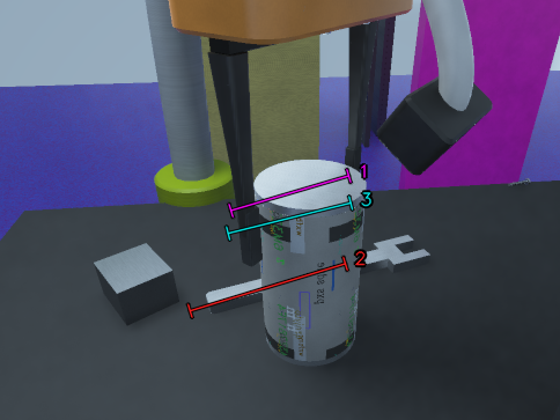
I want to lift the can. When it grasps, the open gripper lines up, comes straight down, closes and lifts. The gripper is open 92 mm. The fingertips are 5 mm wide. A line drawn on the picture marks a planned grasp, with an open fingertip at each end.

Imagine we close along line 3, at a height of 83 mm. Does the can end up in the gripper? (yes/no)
no
